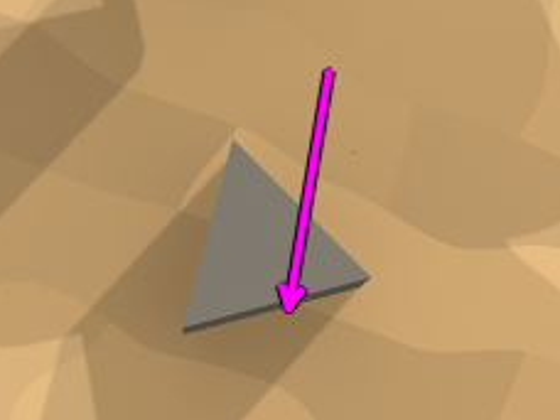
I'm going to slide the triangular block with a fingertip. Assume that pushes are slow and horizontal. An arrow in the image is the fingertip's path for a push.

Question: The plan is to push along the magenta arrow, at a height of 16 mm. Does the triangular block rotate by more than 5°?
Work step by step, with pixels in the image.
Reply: The push goes from (328, 72) to (288, 307).
In the image, it goes mostly down.
The center of mass is at (259, 253).
The push's line passes right of the center of mass.
Pushing down, right of the center of mass, turns it clockwise.
Answer: Yes
